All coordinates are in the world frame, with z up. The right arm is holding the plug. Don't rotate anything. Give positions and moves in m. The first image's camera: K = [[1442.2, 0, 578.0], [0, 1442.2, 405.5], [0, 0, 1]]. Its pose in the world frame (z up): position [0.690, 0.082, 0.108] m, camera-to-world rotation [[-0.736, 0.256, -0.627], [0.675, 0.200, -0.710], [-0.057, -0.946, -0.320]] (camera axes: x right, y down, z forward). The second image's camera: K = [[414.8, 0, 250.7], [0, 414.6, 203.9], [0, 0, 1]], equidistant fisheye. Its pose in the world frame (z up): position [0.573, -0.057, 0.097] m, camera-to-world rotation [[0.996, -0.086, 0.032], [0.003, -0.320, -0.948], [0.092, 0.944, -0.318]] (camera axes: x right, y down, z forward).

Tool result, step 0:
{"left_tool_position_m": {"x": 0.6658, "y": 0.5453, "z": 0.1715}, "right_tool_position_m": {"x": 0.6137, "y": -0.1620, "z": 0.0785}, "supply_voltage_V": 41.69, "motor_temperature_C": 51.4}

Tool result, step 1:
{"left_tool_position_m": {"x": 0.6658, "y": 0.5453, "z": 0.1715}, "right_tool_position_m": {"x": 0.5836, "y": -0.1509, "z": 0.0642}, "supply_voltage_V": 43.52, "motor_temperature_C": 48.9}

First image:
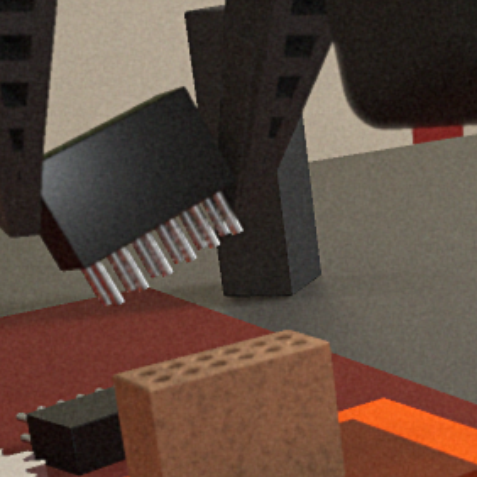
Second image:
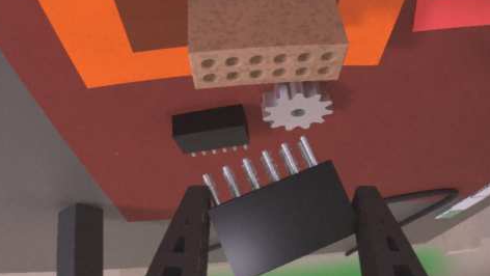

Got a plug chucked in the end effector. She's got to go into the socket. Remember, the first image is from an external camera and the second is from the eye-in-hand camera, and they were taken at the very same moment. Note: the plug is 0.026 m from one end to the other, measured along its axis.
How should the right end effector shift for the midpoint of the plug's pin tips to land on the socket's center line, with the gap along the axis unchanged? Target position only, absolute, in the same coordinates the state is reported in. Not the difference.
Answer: {"x": 0.5875, "y": -0.1299, "z": 0.0642}
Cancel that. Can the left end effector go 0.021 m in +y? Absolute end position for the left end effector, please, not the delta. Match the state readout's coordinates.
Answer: {"x": 0.6658, "y": 0.5663, "z": 0.1715}
